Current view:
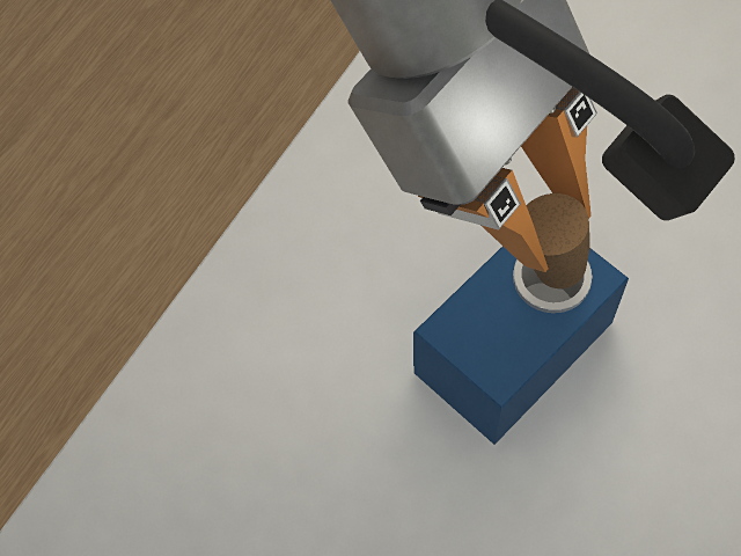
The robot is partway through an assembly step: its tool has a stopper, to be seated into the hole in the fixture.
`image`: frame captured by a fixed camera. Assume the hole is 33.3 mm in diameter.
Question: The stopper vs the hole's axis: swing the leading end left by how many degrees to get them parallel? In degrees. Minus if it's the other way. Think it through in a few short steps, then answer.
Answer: Leading end at (560, 266)
30 mm back along its center line: (555, 238)
If it were straight, that would be at (567, 239)
The difference has a component of 11.8 px left
At about 2.03 px/mm, that's 11.8 / 2.03 = 5.8 mm
Its back end leans asin(5.8 / 30) = 11° that way, so its leading end points right
Answer: 11
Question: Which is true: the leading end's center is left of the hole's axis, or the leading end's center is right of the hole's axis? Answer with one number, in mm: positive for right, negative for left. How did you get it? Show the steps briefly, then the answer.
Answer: Leading end at (560, 266), hole at (552, 274)
Gap along the axis ≈ 13.7 mm
Pushed straight in, it lands at (558, 277)
Its miss has a component of 6.0 px right
Scale that way ≈ 1.9 px/mm
Offset = 6.0 / 1.9 = 3.2 mm
Answer: 3.2
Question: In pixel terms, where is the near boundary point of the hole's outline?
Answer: (546, 301)
